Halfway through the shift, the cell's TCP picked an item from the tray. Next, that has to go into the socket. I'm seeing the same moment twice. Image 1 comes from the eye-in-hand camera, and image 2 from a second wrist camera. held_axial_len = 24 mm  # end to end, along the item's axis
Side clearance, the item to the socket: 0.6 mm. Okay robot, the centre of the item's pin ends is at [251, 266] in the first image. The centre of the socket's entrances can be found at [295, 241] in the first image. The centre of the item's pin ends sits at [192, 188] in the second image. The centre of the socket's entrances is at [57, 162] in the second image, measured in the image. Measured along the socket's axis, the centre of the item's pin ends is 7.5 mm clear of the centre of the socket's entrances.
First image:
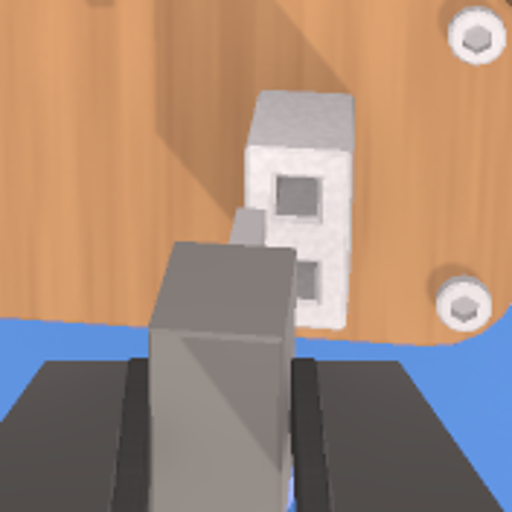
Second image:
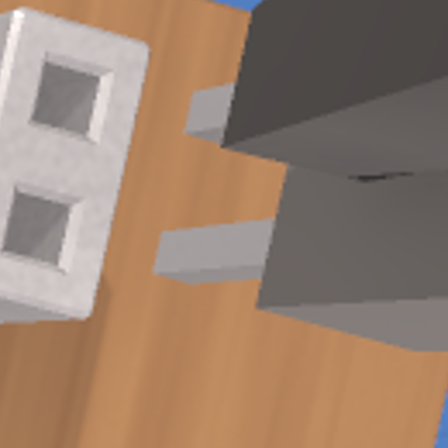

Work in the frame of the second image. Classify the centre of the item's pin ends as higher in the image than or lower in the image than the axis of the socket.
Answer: lower

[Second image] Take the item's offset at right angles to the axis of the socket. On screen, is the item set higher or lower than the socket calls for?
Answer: lower

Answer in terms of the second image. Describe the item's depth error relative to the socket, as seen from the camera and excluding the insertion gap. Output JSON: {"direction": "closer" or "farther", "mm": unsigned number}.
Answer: {"direction": "farther", "mm": 2.3}

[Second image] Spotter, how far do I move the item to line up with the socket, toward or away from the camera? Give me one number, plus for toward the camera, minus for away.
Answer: +2.3 mm

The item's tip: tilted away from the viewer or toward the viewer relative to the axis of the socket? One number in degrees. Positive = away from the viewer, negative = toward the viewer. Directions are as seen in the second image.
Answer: 0
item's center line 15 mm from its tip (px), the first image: [229, 372]
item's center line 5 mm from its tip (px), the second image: [262, 177]
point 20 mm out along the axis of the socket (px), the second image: [335, 110]
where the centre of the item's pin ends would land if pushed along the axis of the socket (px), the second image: [98, 201]
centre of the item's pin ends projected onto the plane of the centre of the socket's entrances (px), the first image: [259, 222]

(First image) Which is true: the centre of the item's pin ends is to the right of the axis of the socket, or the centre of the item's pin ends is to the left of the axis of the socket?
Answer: left
